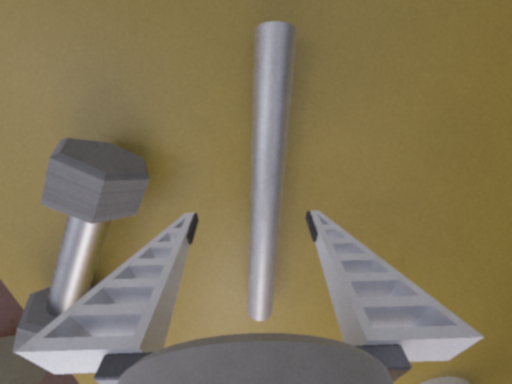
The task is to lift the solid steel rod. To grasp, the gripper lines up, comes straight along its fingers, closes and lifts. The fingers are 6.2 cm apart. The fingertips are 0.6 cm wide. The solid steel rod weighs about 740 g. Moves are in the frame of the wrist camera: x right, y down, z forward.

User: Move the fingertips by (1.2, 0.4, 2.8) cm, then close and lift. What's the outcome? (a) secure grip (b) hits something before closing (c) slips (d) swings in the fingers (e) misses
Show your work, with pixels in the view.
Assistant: Open fingertips: (225, 216) and (312, 215)
Their height above the table: 2.3 cm
Way in: clear.
The fingers overlap it by 0.2 cm from their tips.
They meet a corner or a slope.
That's too steep for friction to hold.
Answer: c

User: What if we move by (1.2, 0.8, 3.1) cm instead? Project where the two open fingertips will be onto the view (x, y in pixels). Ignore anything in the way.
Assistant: (226, 221) and (312, 220)
